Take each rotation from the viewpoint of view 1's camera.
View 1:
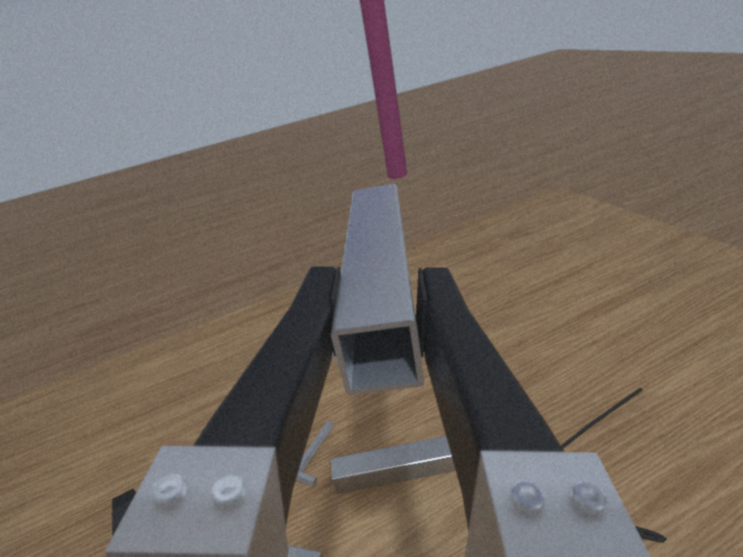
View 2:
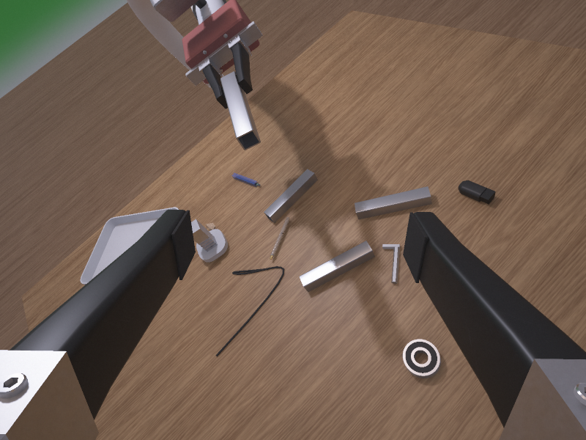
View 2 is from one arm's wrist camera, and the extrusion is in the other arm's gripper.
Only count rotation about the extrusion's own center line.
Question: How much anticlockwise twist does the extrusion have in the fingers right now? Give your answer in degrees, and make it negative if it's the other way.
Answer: 10
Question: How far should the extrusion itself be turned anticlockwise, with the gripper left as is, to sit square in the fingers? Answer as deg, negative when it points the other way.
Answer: -10
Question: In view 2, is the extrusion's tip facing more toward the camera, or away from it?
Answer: toward
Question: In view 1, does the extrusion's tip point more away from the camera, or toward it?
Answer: away
